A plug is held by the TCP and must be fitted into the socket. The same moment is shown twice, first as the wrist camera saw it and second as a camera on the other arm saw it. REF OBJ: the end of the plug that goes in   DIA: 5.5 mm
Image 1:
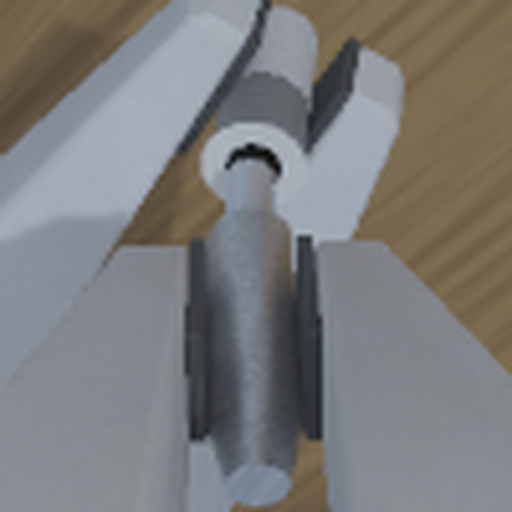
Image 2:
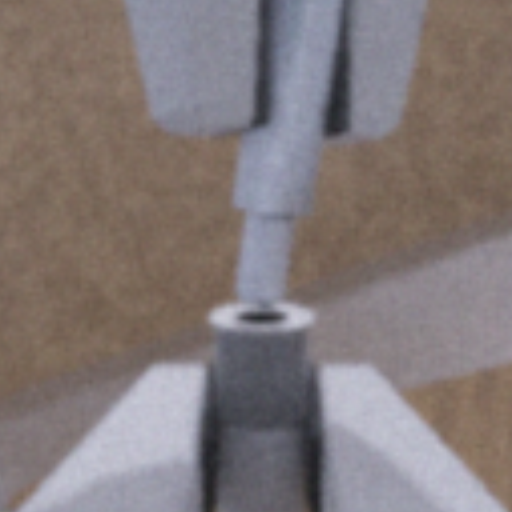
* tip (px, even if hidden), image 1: (249, 175)
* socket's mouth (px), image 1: (253, 167)
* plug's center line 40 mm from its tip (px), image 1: (256, 454)
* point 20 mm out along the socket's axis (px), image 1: (233, 280)
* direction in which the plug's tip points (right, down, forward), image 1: [-0.02, -0.60, 0.80]
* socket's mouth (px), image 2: (262, 316)
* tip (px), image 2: (259, 302)
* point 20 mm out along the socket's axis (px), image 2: (262, 141)
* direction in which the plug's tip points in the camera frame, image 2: [-0.13, 0.96, 0.24]
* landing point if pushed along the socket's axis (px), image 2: (259, 317)
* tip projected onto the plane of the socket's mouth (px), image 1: (250, 166)
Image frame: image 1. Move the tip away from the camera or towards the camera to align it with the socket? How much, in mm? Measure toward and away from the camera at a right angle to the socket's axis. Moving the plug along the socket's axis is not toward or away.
0.0 mm
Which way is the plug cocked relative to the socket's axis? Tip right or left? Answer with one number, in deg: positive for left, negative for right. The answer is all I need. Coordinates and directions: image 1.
7
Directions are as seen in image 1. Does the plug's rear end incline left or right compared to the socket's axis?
right
